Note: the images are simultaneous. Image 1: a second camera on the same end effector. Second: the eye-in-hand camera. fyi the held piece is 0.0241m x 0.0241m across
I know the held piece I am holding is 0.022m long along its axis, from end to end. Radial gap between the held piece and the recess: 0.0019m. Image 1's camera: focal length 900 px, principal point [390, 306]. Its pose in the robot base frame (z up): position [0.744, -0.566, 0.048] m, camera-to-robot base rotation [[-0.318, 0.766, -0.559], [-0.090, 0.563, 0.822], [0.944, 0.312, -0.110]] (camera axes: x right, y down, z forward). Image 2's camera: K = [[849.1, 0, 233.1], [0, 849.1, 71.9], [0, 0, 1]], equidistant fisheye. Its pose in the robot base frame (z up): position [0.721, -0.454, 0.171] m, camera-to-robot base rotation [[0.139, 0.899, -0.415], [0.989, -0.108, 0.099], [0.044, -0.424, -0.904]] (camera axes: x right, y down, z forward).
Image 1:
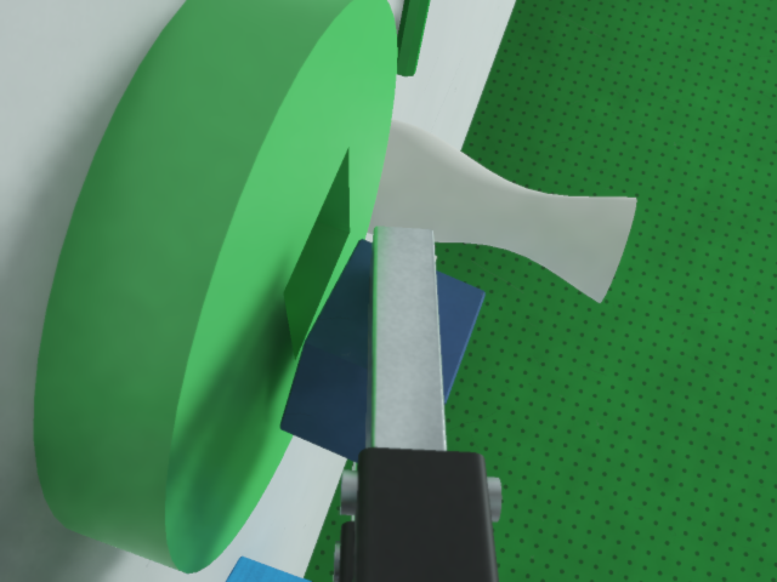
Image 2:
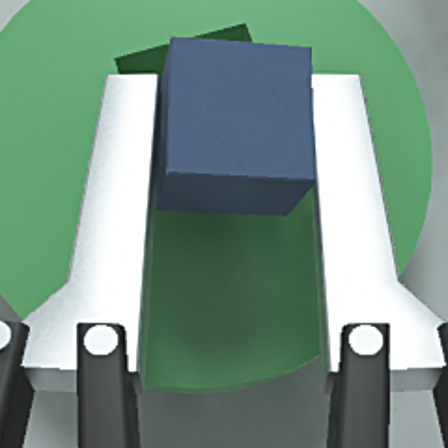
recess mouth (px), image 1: [320, 258]
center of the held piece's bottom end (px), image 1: [318, 333]
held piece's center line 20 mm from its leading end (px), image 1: [431, 382]
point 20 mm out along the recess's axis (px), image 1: [432, 295]
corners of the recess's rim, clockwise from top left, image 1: [348, 146], [350, 232], [295, 361], [283, 292]
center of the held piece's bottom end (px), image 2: [221, 151]
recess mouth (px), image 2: [200, 100]
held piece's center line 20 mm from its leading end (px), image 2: [240, 112]
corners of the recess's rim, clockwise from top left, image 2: [114, 58], [245, 22], [291, 144], [151, 185]
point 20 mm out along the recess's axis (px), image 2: [201, 55]
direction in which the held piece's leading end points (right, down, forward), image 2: [-0.16, 0.41, 0.90]
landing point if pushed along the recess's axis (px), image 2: [221, 159]
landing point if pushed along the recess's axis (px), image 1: [292, 324]
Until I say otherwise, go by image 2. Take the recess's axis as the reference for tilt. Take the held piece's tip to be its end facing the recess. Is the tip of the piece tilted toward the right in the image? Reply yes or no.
no
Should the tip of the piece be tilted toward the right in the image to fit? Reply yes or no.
yes
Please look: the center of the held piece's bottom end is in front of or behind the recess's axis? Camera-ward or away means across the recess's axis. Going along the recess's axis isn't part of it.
in front
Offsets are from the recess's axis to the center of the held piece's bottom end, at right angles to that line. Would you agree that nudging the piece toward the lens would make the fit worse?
Yes
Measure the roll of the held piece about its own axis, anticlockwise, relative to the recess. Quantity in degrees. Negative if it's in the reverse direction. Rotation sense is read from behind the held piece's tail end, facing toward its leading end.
-18
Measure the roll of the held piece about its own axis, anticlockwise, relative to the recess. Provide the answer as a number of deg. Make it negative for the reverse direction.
-18
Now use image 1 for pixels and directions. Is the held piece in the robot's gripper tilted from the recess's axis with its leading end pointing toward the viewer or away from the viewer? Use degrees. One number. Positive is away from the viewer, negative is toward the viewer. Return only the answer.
-5
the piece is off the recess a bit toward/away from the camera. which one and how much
toward, 5.0 mm
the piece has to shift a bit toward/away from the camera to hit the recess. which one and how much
away, 5.0 mm
